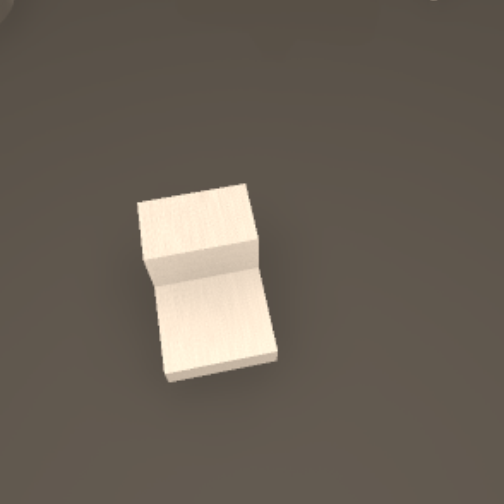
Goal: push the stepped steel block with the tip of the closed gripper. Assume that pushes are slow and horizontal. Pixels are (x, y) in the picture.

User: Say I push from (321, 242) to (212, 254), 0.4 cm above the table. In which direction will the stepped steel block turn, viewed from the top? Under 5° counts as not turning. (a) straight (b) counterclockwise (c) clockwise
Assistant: b
